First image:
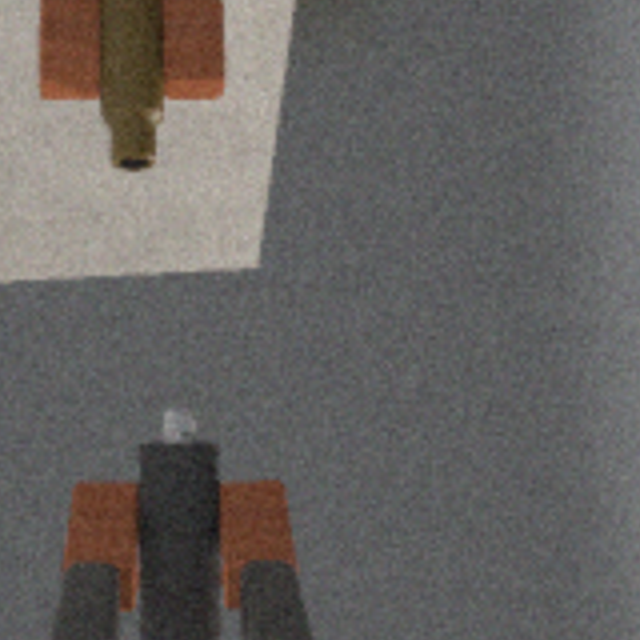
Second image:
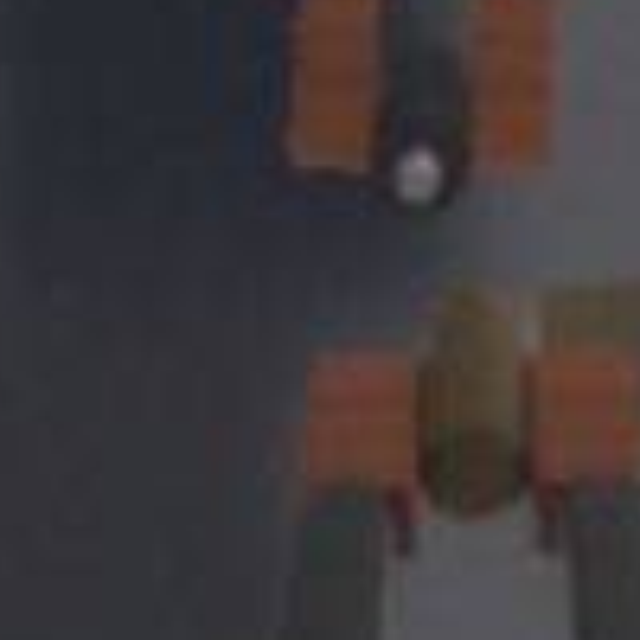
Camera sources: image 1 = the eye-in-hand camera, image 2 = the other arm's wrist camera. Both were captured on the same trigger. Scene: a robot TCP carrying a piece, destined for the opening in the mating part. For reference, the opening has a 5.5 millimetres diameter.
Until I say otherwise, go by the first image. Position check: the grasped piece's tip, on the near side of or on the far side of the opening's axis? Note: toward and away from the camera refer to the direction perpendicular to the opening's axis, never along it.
far side
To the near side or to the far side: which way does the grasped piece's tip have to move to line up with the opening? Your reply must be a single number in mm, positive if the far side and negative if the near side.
-4
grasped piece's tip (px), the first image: [178, 411]
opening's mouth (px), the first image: [133, 163]
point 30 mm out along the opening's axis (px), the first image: [137, 336]
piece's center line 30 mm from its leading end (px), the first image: [180, 595]
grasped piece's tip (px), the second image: [417, 185]
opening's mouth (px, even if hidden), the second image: [471, 313]
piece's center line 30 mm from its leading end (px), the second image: [424, 102]
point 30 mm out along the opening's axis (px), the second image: [469, 198]
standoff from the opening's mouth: 42 mm
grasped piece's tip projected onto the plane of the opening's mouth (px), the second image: [412, 342]
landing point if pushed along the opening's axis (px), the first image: [171, 170]
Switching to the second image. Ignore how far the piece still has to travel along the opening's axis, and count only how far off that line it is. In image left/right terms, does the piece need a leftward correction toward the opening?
No
